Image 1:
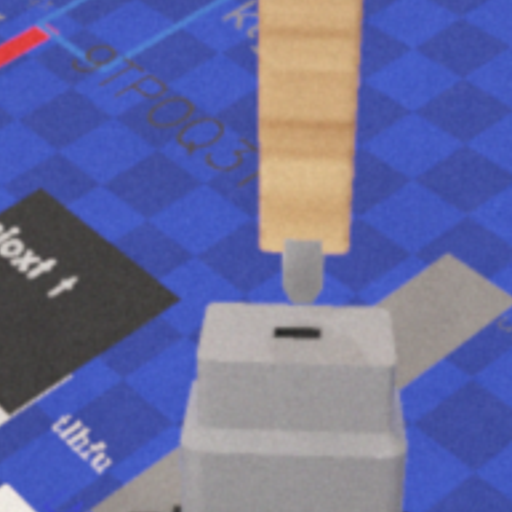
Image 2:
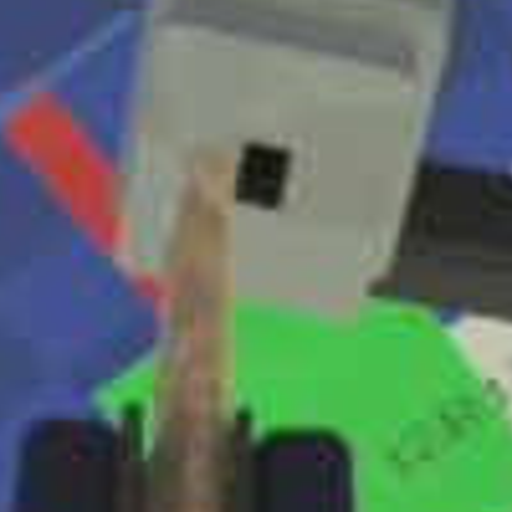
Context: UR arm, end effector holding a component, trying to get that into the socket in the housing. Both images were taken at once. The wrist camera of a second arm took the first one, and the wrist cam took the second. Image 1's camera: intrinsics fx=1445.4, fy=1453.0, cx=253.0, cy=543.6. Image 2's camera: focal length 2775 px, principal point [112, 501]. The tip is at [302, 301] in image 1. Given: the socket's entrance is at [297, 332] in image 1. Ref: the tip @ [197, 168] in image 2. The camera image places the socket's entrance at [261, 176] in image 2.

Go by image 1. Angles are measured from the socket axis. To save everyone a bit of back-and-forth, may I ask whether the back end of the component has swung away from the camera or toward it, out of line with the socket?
Toward
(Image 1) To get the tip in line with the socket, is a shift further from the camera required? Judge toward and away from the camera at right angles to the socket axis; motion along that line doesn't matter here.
no
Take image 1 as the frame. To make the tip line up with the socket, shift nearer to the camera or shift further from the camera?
nearer
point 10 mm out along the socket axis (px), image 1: [300, 227]
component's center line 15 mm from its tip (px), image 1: [306, 146]
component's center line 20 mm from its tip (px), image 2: [191, 323]
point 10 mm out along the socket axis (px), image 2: [245, 245]
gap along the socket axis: 1.8 mm
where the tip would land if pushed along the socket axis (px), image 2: [200, 156]
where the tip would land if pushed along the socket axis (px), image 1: [301, 318]
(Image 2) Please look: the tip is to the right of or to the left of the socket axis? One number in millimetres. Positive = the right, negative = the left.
-4.1
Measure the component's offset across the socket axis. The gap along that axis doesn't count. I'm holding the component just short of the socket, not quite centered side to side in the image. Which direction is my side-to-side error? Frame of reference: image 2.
Leftward.
